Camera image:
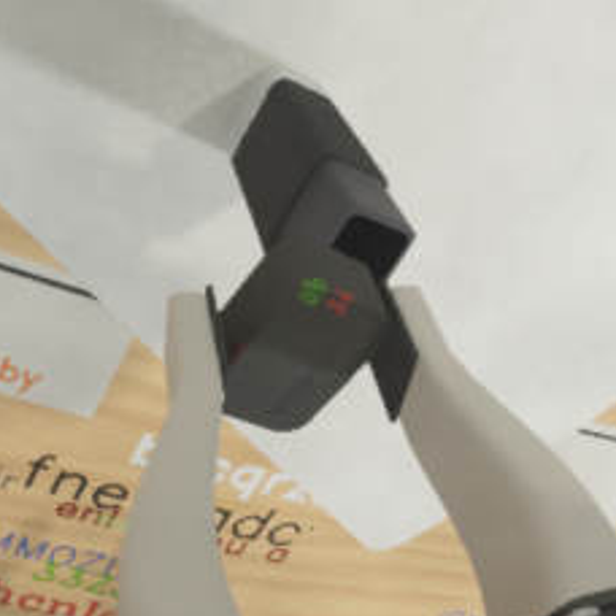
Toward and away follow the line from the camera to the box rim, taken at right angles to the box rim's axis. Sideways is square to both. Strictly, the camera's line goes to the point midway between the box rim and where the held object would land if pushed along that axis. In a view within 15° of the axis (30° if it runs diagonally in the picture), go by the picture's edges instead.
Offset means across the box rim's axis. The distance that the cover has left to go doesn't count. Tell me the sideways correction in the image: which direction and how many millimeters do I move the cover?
Right, 14.7 mm
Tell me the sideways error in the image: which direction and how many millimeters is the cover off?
Left, 14.7 mm
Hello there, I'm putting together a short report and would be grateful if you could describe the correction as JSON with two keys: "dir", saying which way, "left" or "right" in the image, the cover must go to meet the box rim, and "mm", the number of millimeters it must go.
{"dir": "right", "mm": 14.7}
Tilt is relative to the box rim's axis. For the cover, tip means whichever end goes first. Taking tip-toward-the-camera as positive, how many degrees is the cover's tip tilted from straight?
6 degrees
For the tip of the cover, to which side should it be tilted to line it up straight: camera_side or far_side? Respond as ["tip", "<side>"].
["tip", "far_side"]
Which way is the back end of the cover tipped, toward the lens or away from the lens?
Away from the lens
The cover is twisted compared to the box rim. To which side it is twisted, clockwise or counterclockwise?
Clockwise
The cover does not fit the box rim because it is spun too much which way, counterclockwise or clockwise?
clockwise
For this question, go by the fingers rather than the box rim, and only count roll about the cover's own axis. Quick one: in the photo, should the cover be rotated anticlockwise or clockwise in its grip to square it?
It should be rotated anticlockwise in its grip.
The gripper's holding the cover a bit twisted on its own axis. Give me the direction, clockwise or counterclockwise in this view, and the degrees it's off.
Clockwise, 28°
